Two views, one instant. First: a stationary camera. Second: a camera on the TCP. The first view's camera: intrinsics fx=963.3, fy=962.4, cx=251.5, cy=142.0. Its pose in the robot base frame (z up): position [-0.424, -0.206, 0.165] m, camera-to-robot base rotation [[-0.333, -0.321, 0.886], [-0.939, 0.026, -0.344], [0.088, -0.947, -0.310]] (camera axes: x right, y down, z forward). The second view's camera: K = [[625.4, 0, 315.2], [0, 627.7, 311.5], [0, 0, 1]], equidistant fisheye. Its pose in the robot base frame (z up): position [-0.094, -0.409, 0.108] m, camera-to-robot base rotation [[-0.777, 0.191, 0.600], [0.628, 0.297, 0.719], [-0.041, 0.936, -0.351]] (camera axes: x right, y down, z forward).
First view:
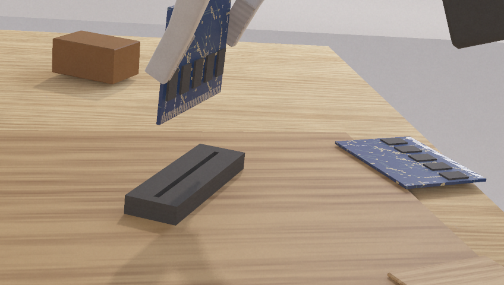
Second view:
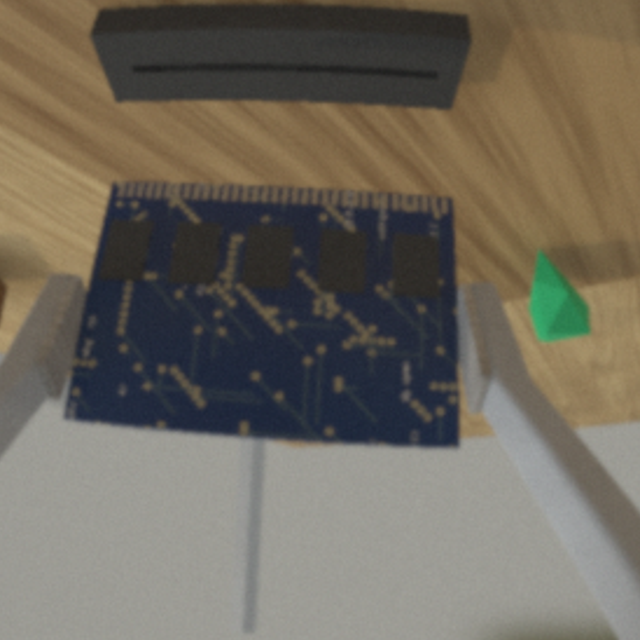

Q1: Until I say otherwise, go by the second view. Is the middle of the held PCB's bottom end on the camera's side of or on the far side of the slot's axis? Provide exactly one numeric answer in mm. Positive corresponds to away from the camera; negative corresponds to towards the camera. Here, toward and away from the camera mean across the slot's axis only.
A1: +1
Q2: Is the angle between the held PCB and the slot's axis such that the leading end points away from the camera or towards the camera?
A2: away
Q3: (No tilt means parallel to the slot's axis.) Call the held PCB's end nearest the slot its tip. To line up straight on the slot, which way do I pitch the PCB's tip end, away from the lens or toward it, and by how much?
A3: Toward the lens, 2°
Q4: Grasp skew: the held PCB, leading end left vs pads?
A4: no
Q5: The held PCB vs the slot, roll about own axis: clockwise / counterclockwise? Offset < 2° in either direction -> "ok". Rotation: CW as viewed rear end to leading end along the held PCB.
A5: ok
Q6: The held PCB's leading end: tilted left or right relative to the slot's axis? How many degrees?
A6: 1° right
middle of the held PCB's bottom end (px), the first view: (190, 107)
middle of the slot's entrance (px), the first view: (188, 172)
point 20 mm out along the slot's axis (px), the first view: (191, 132)
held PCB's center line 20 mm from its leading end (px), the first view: (195, 65)
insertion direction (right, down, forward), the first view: [-0.09, 0.95, 0.31]
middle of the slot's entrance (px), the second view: (282, 67)
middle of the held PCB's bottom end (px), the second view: (279, 187)
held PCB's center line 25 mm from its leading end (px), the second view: (268, 301)
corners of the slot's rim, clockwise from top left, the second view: (132, 65), (437, 72), (435, 79), (135, 73)
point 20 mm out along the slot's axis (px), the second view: (276, 136)
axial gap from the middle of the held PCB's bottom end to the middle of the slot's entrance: 32 mm
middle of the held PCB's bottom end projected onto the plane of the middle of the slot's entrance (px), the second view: (289, 70)
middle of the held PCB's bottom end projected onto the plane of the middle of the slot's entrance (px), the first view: (186, 173)
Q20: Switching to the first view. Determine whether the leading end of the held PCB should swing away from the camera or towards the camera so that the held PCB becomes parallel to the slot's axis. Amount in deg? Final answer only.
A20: 0°
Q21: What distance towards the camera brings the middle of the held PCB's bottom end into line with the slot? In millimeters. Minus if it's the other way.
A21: -1
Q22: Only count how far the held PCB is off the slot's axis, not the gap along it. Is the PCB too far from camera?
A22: No
